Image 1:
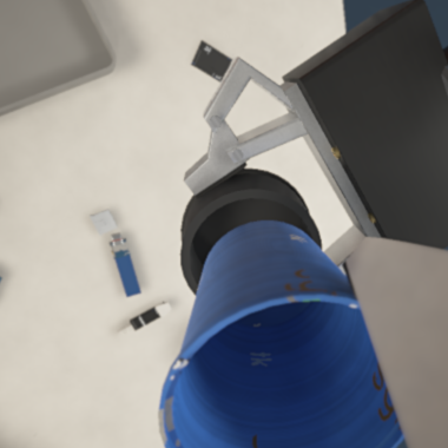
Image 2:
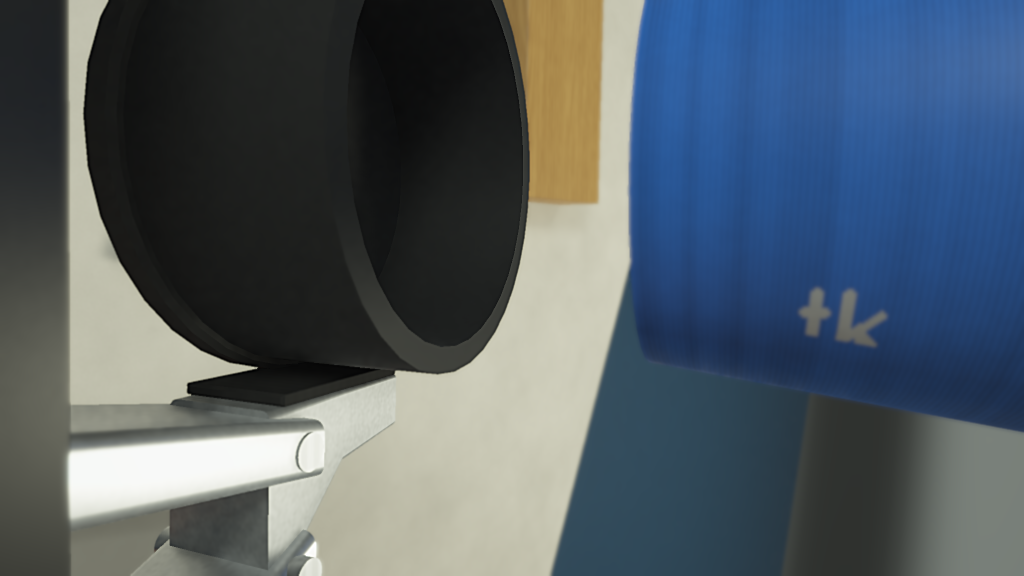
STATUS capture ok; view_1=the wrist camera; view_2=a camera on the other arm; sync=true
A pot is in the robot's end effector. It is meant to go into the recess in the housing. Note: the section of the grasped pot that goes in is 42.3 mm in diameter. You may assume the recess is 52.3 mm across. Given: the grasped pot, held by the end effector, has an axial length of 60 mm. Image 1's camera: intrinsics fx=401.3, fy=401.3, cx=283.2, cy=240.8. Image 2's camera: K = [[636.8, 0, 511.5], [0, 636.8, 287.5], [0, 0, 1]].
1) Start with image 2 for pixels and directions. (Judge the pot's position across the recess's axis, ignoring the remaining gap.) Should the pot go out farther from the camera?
Yes
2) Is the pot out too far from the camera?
No
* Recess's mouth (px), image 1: [253, 258]
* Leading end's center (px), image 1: [264, 277]
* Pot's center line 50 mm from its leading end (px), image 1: [289, 377]
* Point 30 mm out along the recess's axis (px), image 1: [261, 295]
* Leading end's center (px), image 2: [660, 177]
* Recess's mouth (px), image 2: [459, 154]
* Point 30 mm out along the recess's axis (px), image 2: [688, 146]
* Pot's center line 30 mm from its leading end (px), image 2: [970, 171]
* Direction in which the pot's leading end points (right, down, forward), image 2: [-0.94, -0.04, 0.34]
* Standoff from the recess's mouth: 27.4 mm
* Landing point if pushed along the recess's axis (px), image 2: [445, 181]
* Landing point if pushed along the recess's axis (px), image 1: [256, 245]
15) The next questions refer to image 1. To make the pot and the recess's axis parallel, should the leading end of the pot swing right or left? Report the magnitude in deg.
0 degrees
